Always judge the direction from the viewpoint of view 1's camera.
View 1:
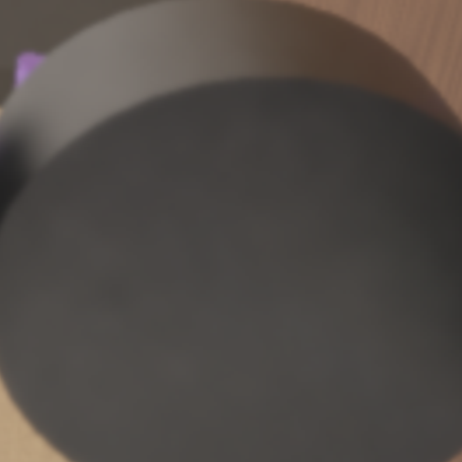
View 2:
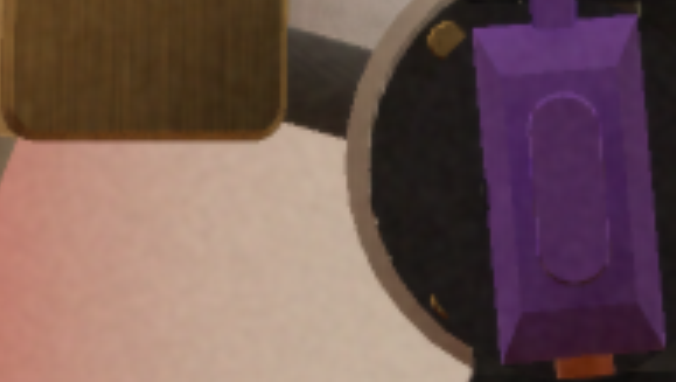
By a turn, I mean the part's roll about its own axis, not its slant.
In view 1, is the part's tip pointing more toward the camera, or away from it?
Away
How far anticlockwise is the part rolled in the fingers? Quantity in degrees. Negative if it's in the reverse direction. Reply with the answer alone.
-4
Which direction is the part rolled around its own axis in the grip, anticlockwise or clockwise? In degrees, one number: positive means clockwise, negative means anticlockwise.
4
